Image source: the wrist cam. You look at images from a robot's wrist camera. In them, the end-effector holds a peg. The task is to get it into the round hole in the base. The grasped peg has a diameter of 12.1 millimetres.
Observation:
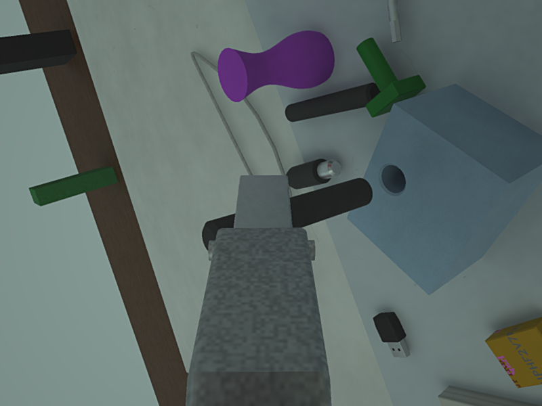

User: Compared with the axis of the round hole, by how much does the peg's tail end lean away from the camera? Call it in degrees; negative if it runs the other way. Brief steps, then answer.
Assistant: Tip at (363, 191)
50 mm back along its center line: (271, 220)
If it were straight, that would be at (270, 233)
The difference has a component of 5.7 px toward the camera
At about 1.41 px/mm, that's 5.7 / 1.41 = 4.0 mm
Its tail end leans asin(4.0 / 50) = 5° that way, so its tip points away from the camera
So: -5
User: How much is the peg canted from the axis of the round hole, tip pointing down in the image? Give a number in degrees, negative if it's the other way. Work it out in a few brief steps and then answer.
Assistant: Tip at (363, 191)
50 mm back along its center line: (271, 220)
If it were straight, that would be at (270, 233)
The difference has a component of 11.5 px up in the image
At about 2.77 px/mm, that's 11.5 / 2.77 = 4.2 mm
Its tail end leans asin(4.2 / 50) = 5° that way, so its tip points down in the image
So: 5
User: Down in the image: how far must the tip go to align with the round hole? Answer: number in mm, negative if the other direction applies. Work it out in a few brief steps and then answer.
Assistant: Tip at (363, 191), round hole at (391, 179)
Gap along the axis ≈ 18.7 mm
Pushed straight in, it lands at (392, 178)
Its miss has a component of 1.6 px up in the image
Scale that way ≈ 2.25 px/mm
Offset = 1.6 / 2.25 = 0.7 mm
So: 0.7
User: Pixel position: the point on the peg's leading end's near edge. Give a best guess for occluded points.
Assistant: (371, 187)
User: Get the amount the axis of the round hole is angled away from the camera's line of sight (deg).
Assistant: 43°
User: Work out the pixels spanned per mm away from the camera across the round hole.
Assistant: 1.7
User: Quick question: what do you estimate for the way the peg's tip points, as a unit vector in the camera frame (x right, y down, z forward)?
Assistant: [0.78, -0.23, 0.58]
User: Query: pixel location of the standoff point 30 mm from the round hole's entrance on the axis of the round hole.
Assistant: (344, 201)
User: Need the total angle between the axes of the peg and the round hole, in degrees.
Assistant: 7°
